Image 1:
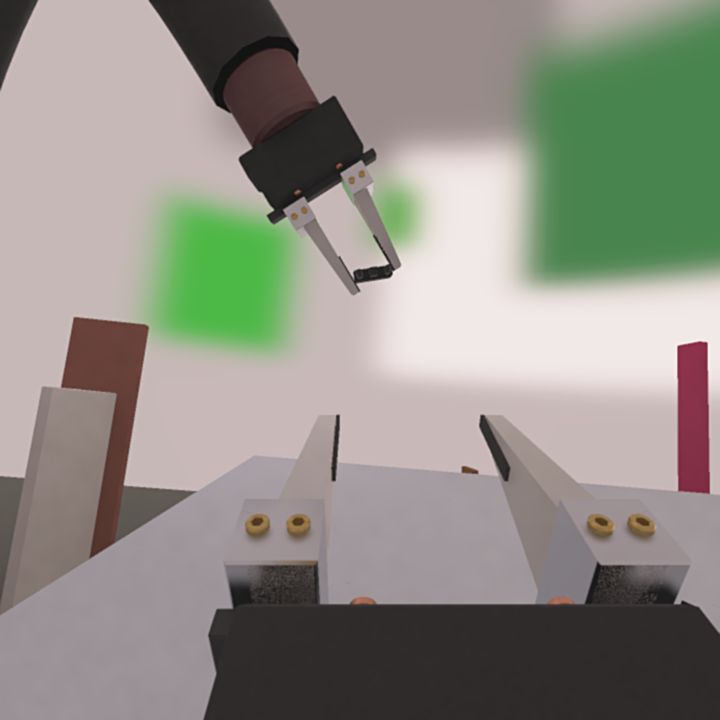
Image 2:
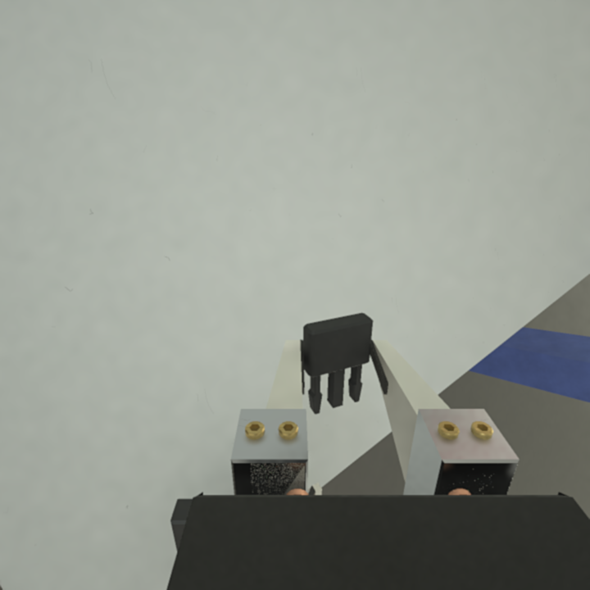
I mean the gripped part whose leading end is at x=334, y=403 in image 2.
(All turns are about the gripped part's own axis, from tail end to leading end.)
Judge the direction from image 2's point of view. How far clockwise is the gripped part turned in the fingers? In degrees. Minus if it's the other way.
-22
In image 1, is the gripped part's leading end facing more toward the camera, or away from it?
toward
